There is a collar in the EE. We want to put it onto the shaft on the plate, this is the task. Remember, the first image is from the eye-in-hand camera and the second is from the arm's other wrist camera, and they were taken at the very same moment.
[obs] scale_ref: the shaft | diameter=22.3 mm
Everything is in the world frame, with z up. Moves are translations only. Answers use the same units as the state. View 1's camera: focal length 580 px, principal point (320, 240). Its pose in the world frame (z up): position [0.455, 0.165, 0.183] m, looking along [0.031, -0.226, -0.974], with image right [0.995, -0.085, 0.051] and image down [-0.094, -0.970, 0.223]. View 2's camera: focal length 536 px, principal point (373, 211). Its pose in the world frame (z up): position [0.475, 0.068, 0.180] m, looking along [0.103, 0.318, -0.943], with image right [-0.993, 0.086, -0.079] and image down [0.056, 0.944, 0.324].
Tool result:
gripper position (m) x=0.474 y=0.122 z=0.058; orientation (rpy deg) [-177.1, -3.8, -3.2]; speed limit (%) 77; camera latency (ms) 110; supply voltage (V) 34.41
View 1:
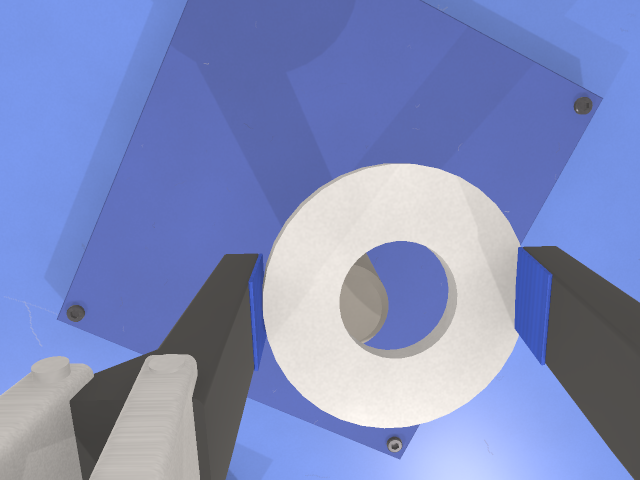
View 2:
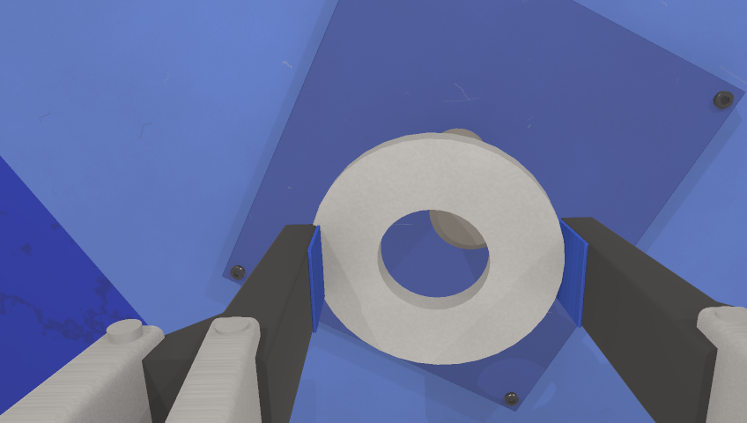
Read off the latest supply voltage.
34.41 V

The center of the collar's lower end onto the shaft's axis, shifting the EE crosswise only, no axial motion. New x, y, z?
x=0.463 y=0.116 z=0.058
